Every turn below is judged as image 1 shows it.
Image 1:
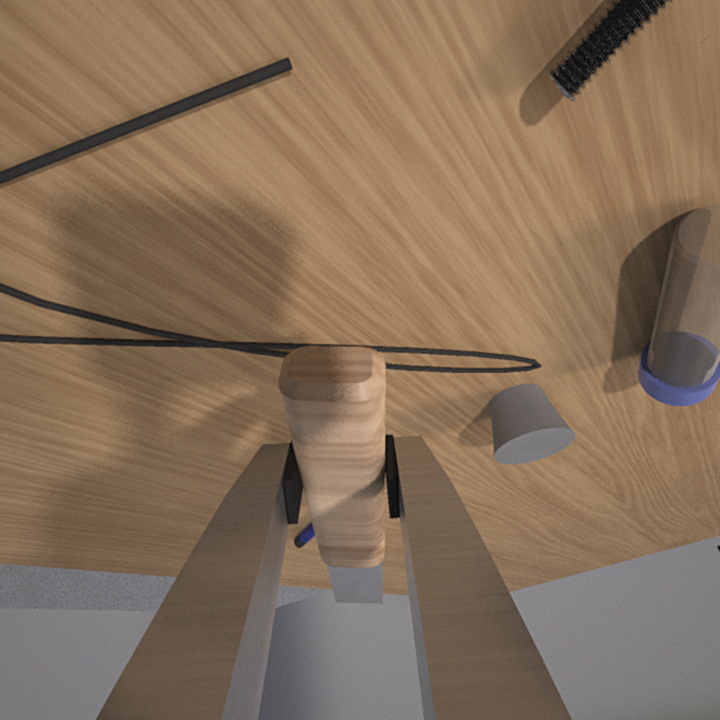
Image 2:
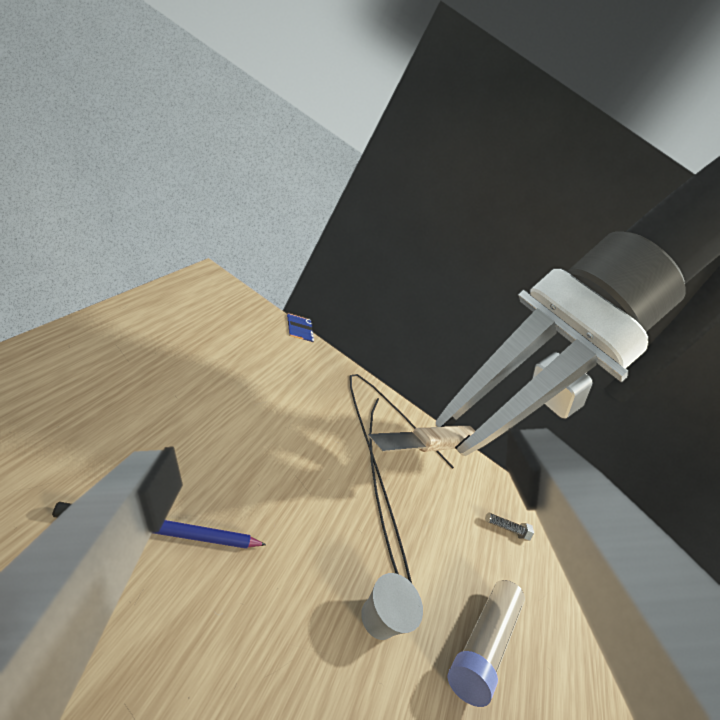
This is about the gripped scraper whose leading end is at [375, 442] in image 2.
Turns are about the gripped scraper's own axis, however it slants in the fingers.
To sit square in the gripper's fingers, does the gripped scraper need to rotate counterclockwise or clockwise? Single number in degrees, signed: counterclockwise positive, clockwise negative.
5

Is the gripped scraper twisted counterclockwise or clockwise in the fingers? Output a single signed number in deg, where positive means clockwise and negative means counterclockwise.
5
